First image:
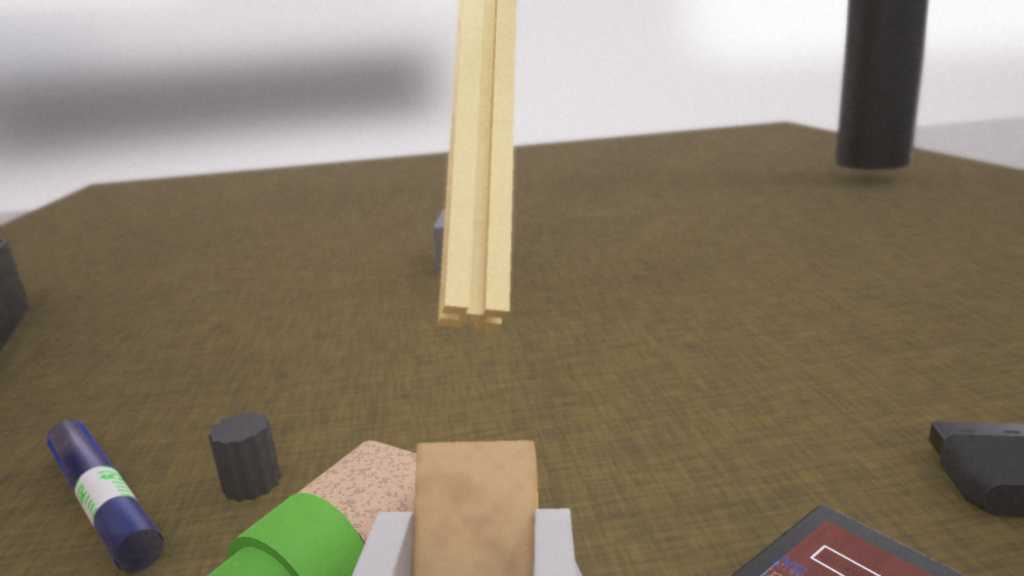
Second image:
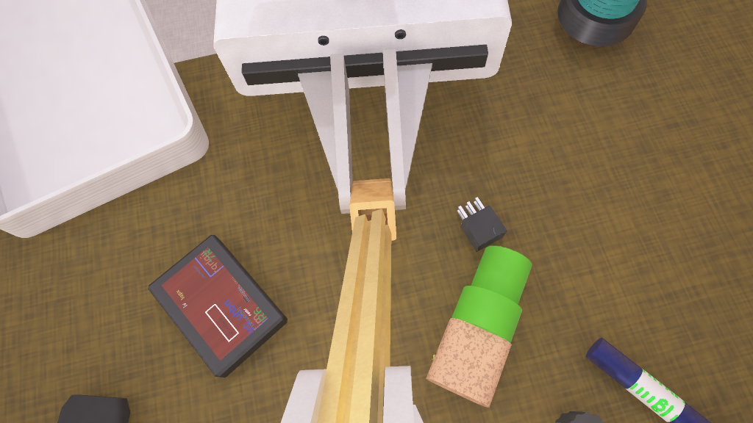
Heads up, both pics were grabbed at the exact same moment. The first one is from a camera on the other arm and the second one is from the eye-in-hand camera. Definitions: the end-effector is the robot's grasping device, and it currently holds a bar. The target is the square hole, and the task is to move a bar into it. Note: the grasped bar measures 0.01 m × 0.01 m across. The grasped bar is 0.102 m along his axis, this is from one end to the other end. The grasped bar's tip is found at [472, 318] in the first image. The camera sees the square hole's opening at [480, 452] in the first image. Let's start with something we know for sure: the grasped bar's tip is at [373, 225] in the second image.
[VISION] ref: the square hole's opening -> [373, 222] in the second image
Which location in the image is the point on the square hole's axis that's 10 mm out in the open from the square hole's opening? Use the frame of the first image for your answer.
[480, 391]
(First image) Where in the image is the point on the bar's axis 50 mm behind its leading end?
[483, 65]
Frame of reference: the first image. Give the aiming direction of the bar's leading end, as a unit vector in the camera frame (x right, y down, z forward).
[-0.02, 0.93, -0.37]
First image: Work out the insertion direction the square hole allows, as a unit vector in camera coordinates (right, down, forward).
[0.01, 0.91, -0.40]
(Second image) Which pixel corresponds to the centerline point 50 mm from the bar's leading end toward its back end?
[366, 300]
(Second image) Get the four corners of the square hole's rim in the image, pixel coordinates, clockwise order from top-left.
[357, 210], [386, 207], [388, 233], [360, 235]
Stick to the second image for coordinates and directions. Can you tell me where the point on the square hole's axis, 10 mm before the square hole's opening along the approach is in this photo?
[373, 233]
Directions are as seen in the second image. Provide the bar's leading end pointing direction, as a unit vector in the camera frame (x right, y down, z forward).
[0.03, -0.37, 0.93]
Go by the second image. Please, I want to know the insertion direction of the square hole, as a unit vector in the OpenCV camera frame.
[-0.01, -0.40, 0.92]
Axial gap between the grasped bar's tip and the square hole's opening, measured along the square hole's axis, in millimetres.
19.8 mm
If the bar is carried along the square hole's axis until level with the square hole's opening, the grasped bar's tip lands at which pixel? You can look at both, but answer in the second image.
[373, 203]
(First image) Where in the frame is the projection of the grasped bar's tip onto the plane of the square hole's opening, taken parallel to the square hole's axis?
[470, 443]
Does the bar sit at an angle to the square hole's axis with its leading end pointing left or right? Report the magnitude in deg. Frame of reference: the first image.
Left, 1.8 degrees
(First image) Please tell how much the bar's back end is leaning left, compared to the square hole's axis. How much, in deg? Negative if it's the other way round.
-1.8
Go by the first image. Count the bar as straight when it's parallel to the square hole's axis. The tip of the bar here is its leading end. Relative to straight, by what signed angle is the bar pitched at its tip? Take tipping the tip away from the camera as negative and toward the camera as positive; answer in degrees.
-2.4°
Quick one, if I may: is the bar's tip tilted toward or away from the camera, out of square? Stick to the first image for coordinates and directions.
Away
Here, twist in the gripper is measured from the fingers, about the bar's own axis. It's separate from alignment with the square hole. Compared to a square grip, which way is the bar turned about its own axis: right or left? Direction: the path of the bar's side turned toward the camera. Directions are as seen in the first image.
Right
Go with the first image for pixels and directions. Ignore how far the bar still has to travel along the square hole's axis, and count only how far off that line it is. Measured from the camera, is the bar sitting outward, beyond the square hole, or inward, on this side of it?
Inward
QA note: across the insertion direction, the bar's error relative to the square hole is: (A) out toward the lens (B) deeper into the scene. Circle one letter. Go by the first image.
A
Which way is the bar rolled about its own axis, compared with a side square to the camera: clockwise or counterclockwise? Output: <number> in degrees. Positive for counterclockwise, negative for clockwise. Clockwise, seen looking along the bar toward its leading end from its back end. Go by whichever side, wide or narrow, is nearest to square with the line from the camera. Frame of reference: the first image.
8.0
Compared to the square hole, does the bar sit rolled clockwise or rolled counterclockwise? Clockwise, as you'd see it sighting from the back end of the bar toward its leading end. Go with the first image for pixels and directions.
Counterclockwise
